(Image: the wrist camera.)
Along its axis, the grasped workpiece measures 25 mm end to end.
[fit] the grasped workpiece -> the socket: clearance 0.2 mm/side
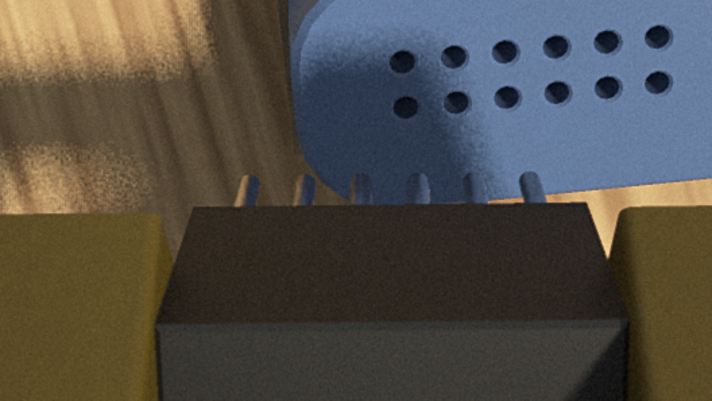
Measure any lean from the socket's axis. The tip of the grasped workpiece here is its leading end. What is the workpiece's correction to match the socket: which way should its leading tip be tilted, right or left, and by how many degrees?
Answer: Left, 1.5 degrees

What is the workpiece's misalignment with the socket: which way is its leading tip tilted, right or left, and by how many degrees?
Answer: Right, 1.5 degrees

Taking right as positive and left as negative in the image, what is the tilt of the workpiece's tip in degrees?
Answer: 1.5°

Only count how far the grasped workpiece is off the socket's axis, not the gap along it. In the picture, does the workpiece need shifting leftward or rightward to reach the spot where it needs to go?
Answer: It needs shifting rightward.

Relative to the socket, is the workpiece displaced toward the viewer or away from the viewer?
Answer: Away from the viewer

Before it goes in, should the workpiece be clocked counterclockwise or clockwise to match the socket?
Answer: counterclockwise

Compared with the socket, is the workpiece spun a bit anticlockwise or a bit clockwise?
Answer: clockwise

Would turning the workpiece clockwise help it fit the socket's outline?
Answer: No.

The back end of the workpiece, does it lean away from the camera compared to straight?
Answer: No

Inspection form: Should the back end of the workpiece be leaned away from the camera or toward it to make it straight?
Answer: The back end should be leaned 10.9° away from the camera.

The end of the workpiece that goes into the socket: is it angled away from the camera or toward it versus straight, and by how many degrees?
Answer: Away from the camera, 10.9°
